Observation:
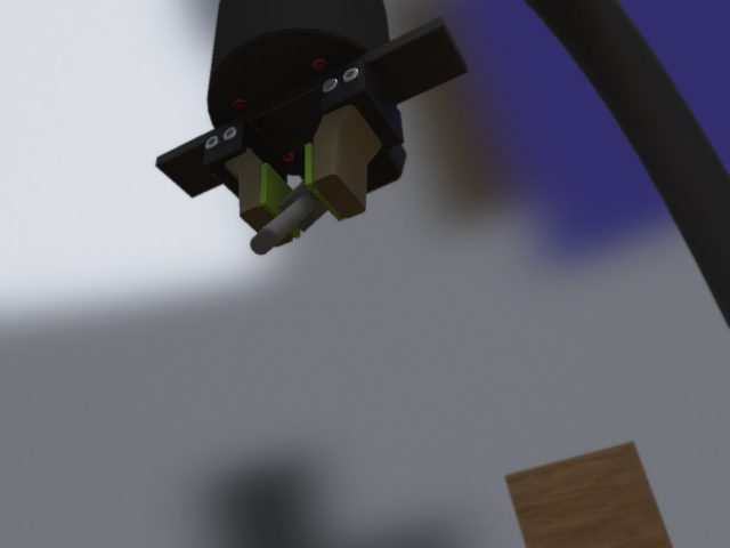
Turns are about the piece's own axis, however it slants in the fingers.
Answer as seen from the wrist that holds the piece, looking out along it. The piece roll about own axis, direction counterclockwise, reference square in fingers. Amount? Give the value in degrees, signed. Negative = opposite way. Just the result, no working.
-19
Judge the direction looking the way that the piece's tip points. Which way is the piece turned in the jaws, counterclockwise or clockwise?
Clockwise
